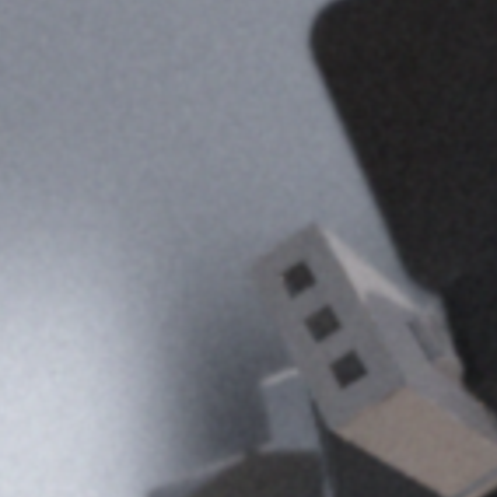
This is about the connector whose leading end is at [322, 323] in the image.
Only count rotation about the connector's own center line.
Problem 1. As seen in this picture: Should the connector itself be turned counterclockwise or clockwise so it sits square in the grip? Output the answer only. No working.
clockwise
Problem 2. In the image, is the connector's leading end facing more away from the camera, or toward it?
toward
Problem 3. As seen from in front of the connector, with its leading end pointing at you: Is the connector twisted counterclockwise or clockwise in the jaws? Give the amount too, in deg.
15 degrees counterclockwise
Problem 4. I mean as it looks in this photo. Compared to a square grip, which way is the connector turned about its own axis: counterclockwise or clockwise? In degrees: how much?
15 degrees counterclockwise
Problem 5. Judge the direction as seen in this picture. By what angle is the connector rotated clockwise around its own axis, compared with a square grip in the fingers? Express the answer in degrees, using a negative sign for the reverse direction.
-15
